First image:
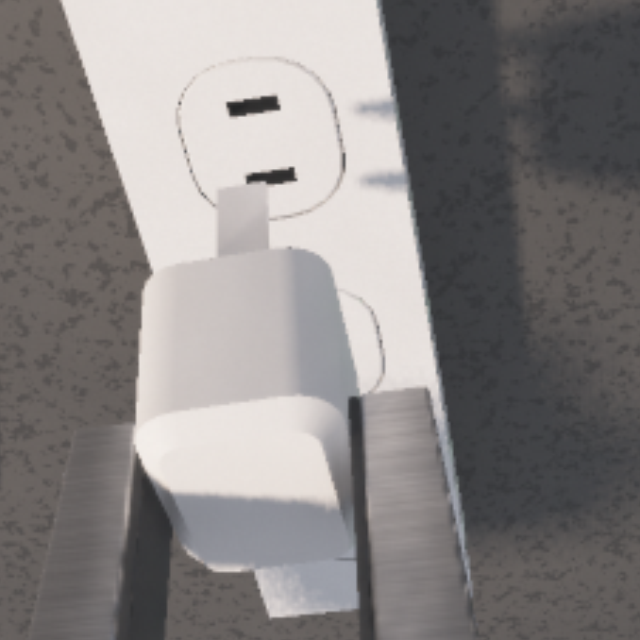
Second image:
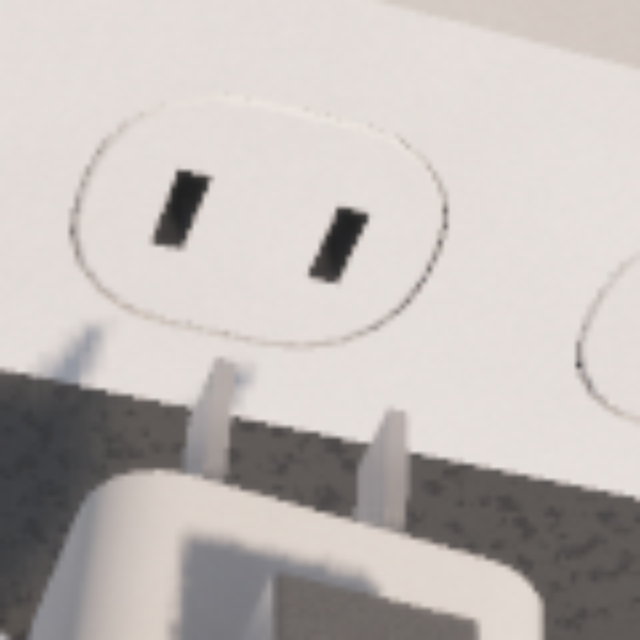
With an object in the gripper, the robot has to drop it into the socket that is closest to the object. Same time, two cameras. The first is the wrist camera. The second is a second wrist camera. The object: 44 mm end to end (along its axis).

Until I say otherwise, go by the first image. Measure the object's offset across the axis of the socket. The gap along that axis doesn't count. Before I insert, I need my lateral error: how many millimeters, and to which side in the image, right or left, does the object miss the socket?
1 mm, left
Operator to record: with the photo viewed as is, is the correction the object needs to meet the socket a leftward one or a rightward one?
Rightward
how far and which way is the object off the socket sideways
1 mm left
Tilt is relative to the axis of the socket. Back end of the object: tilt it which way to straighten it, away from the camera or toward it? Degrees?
Toward the camera, 6°
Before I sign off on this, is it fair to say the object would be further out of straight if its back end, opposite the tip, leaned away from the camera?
Yes
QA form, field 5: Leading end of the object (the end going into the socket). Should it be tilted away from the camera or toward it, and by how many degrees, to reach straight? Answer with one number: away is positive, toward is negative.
6°
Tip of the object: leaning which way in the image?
Left
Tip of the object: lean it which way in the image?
Right
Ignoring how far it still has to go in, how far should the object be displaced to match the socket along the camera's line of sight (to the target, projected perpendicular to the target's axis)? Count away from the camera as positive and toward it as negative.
+1 mm
